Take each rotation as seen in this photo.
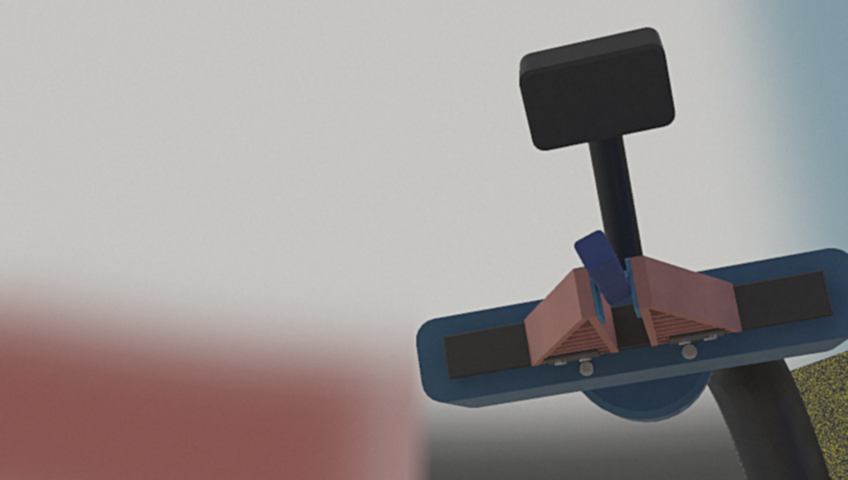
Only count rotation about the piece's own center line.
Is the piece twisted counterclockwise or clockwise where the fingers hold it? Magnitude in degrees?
Counterclockwise, 18.3 degrees
